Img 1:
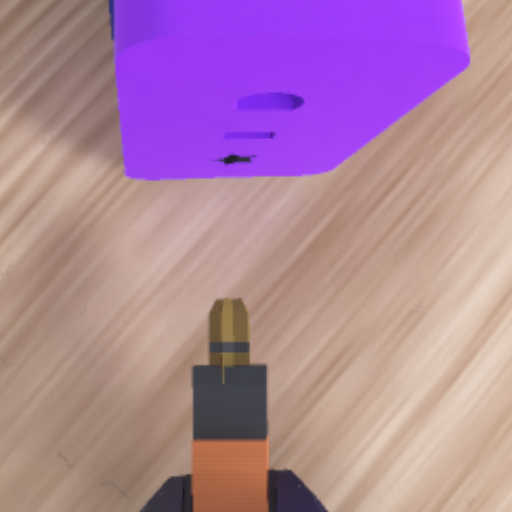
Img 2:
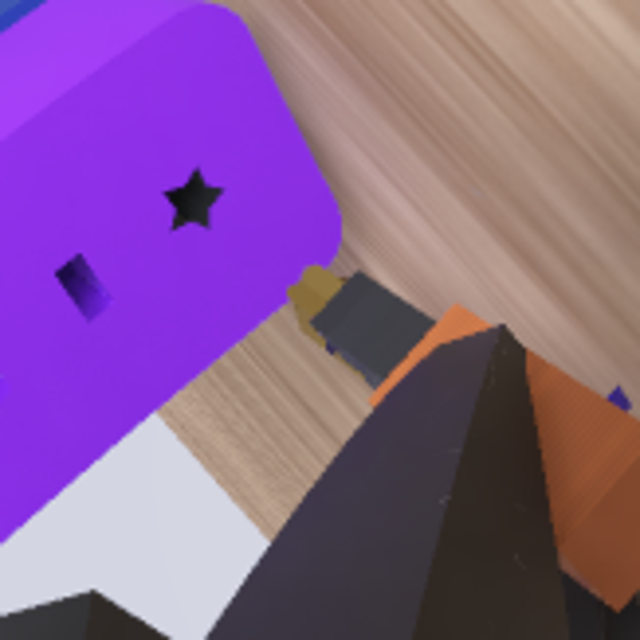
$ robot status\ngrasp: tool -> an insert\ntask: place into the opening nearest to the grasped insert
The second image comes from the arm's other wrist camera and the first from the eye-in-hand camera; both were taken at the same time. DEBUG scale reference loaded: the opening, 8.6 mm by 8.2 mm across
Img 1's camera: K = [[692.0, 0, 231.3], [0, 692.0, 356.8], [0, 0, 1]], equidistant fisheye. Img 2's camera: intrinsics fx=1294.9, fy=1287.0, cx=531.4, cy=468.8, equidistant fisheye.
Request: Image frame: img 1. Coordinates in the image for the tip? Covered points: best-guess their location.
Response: (230, 299)
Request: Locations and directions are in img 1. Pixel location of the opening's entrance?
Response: (235, 159)
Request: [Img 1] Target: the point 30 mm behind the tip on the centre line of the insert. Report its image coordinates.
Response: (231, 469)
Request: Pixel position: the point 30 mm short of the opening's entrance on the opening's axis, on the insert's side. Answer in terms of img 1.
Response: (245, 325)
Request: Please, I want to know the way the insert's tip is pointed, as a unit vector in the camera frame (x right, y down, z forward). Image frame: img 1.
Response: [-0.01, -1.00, -0.02]
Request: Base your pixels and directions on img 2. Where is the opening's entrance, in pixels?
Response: (193, 201)
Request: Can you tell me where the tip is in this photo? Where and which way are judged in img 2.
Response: (305, 288)
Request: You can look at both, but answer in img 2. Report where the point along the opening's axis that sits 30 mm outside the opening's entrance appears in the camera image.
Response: (328, 279)
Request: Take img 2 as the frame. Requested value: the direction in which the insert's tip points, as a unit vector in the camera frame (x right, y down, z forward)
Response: [-0.64, -0.47, 0.61]
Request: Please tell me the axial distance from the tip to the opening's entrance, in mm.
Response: 25.2 mm
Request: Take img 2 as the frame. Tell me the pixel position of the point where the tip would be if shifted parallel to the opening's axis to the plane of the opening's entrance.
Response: (196, 222)
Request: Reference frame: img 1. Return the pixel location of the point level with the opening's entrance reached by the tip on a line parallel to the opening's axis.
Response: (222, 158)
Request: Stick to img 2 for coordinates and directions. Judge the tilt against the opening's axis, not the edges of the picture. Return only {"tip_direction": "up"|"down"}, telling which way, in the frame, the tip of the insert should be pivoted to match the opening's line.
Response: {"tip_direction": "down"}
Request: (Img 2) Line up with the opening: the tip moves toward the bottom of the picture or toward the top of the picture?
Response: up
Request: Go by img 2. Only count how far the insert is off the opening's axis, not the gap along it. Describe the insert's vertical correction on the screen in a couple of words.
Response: Move it up
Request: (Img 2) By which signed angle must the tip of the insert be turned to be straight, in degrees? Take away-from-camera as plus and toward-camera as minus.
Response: +2°
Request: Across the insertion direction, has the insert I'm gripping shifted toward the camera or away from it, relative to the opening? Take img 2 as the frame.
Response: It has shifted away from the camera.
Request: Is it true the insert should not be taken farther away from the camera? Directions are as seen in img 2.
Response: Yes
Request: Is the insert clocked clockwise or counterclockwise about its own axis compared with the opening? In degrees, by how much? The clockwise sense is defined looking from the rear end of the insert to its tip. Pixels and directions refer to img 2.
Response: counterclockwise, 12°
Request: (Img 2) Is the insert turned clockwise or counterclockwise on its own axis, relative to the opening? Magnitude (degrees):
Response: counterclockwise, 12°
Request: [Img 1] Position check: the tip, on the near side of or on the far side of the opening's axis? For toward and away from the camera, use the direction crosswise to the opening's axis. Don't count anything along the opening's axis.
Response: near side
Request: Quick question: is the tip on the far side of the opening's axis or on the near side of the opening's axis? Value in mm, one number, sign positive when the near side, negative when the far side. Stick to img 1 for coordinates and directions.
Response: 1.3
